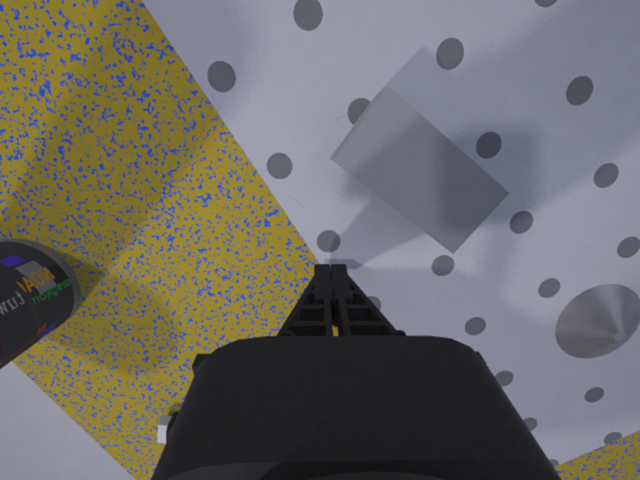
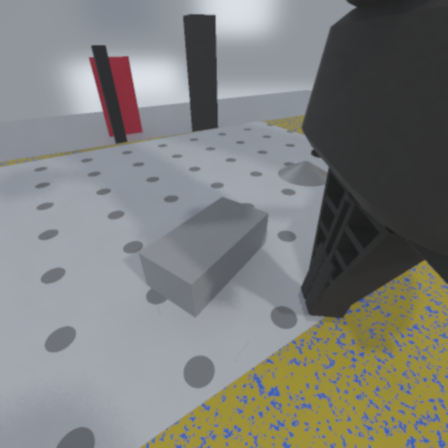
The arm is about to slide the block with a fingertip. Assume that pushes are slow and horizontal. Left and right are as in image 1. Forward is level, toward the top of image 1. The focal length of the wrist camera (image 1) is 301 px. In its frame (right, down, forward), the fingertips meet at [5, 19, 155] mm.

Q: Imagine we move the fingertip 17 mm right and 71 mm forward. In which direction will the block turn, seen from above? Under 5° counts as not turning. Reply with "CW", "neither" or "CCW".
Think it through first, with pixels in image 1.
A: The push goes from [329, 276] to [369, 130].
In image 1, it goes mostly up.
The center of mass is at [414, 174].
The push's line passes left of the center of mass.
Pushing up, left of the center of mass, turns it clockwise.
Answer: CW
